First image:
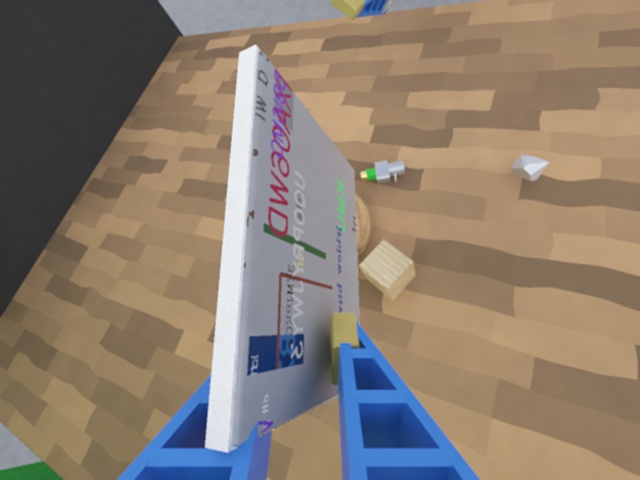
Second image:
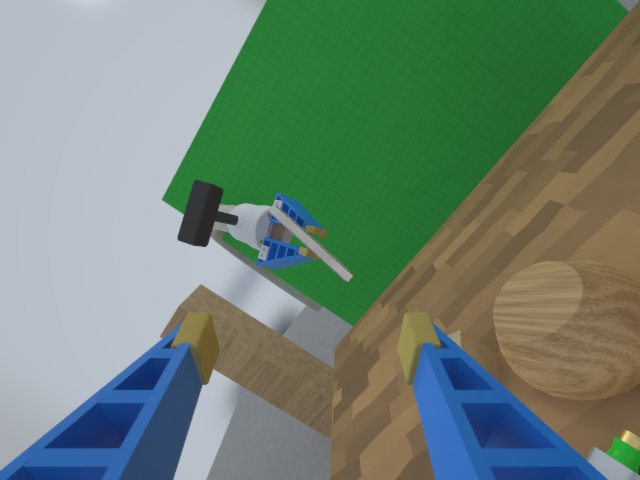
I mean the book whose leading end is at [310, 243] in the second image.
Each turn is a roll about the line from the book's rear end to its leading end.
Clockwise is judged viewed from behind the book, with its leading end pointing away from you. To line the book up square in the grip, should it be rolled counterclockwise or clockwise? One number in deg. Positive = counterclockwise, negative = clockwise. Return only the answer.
-26

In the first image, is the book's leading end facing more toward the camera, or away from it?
Away
